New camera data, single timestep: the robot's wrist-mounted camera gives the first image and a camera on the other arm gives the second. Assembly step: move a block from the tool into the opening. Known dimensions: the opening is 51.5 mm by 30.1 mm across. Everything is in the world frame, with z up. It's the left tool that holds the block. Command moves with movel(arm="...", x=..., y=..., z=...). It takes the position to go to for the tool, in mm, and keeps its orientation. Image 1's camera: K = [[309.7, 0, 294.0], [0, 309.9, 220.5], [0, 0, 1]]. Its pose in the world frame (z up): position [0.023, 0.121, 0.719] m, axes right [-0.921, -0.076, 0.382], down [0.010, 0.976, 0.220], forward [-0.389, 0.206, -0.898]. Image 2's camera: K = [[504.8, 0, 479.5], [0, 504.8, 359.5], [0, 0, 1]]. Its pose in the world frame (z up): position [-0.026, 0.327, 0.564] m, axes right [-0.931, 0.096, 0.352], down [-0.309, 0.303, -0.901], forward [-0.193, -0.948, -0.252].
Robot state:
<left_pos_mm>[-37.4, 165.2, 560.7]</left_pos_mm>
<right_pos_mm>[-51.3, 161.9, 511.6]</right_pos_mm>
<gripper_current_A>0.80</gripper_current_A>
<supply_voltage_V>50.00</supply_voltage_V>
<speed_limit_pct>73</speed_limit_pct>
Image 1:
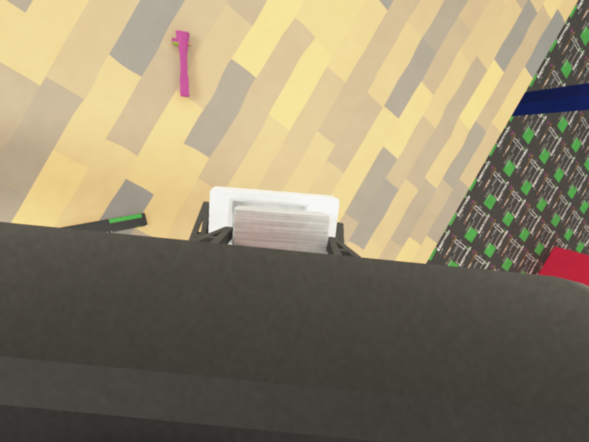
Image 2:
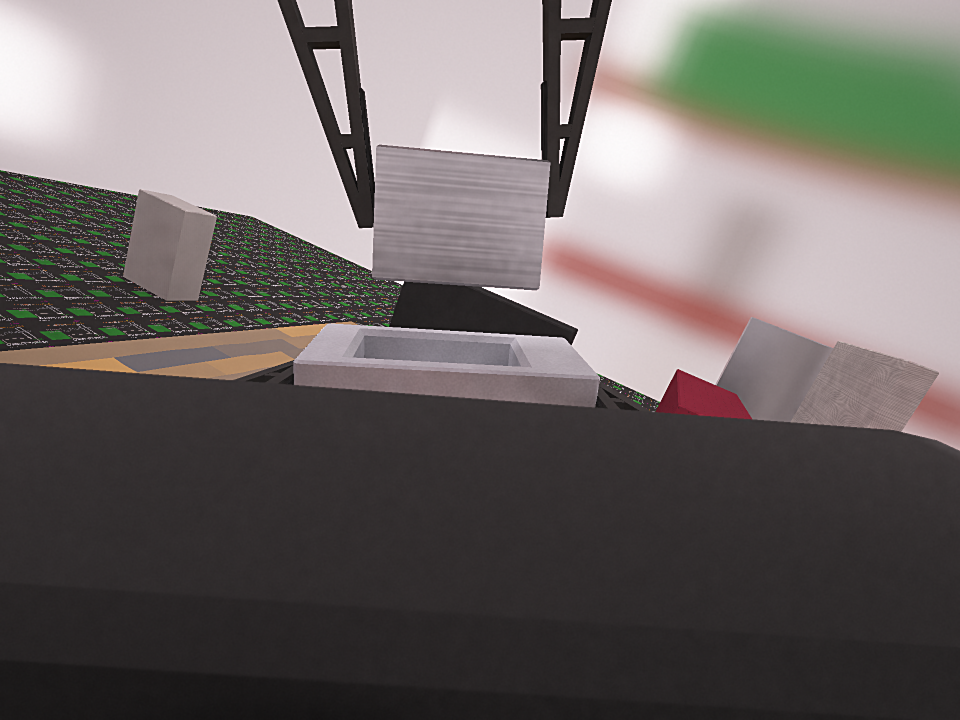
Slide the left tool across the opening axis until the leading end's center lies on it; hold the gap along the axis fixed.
movel(arm="left", x=-33.5, y=167.0, z=559.6)
